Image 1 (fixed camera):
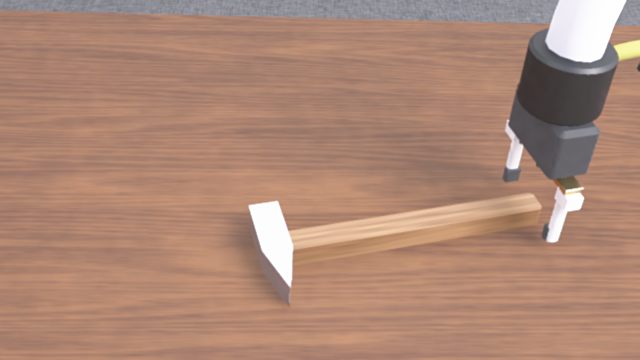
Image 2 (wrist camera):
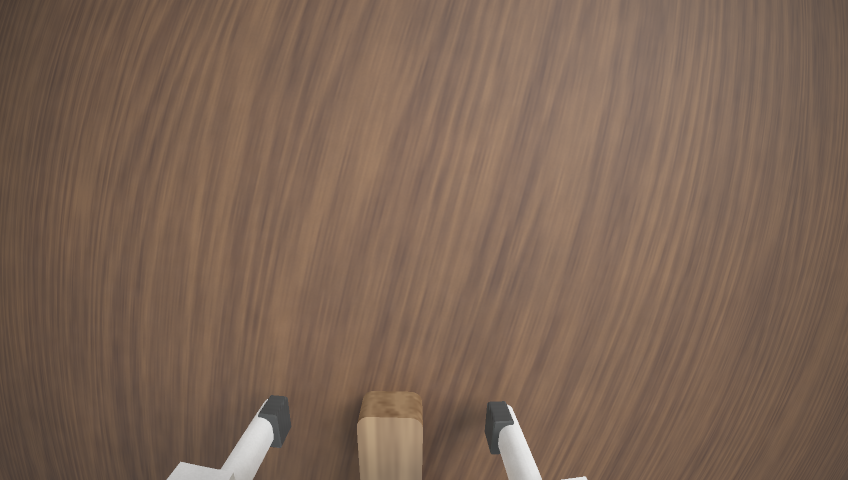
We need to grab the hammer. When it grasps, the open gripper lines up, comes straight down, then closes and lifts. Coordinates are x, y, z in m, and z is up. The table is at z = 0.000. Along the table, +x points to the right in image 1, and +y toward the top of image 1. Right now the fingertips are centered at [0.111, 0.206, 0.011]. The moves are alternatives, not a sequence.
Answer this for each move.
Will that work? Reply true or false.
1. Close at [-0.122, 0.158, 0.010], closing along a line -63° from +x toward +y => true
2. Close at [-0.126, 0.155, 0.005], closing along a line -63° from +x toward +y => true
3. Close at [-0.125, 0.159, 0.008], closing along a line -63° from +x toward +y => true
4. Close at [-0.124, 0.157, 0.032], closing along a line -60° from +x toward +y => false
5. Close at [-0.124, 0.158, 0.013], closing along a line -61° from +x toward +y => true
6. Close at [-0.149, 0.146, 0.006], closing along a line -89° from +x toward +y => false
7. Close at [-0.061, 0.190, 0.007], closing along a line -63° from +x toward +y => false
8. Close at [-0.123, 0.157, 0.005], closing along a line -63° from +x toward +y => true
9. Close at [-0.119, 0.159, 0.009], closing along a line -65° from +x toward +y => true
